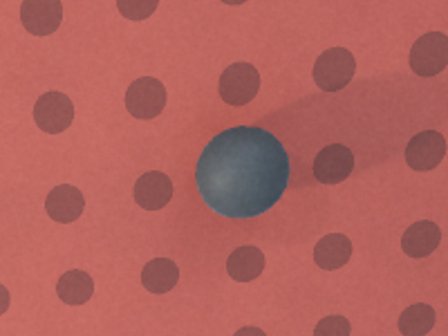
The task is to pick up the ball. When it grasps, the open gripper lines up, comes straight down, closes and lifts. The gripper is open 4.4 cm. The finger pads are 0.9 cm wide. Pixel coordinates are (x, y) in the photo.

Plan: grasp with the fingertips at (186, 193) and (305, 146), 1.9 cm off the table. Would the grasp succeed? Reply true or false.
true
